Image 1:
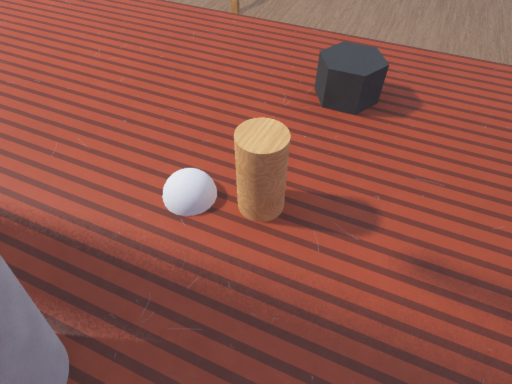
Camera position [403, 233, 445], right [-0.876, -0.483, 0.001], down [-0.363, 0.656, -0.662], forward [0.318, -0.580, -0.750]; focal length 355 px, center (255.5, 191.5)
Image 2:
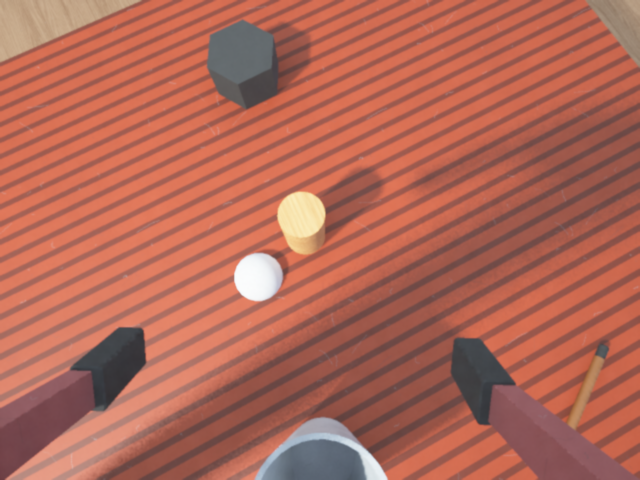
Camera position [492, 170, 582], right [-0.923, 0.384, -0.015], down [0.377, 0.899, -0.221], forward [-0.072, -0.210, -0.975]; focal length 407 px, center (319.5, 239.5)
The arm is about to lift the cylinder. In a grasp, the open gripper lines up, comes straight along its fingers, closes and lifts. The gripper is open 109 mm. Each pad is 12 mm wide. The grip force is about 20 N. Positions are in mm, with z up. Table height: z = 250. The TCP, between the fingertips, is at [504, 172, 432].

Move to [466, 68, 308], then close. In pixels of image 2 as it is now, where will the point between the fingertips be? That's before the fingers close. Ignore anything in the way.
[304, 183]

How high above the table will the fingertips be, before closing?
58 mm

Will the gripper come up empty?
Yes.
